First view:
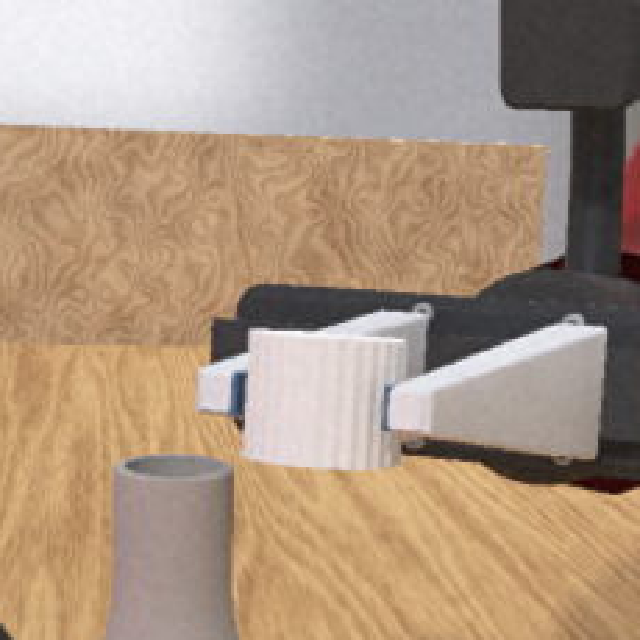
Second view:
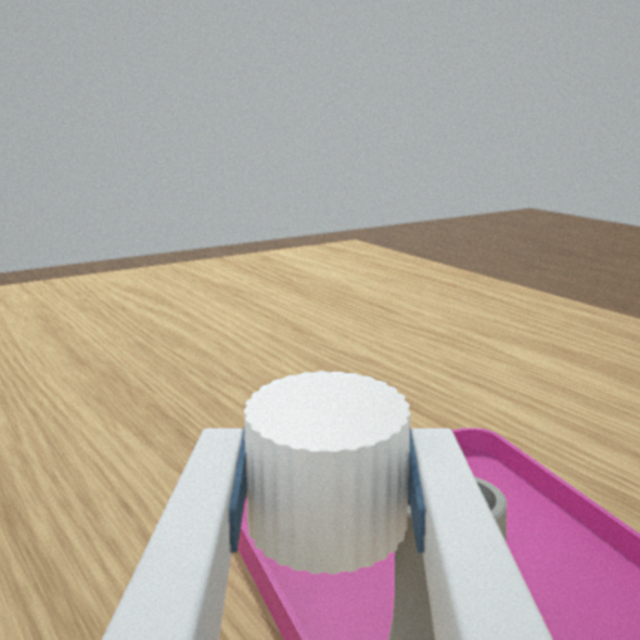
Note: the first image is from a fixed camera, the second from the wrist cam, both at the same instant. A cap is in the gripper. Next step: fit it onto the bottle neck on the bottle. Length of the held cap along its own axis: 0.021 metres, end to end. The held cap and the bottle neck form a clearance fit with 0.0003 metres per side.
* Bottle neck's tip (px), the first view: (174, 465)
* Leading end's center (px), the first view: (321, 459)
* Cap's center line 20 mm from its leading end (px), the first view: (329, 339)
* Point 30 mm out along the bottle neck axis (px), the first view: (176, 283)
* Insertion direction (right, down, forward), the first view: [-0.04, 0.98, 0.20]
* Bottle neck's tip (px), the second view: (450, 497)
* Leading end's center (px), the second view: (327, 521)
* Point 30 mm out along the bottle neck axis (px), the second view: (451, 333)
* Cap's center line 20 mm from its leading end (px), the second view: (327, 410)
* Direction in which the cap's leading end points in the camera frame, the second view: [0.00, 0.97, 0.26]
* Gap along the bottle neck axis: 2 mm
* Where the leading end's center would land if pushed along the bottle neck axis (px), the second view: (327, 530)
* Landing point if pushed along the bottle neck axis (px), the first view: (321, 469)

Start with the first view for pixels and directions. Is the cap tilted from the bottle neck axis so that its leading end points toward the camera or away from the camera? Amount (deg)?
Toward, 6°

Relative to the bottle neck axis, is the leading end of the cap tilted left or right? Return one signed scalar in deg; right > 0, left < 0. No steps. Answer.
-2

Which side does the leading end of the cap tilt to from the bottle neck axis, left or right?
Left

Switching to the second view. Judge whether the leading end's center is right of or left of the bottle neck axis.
Left

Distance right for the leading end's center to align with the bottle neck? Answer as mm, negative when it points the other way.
21
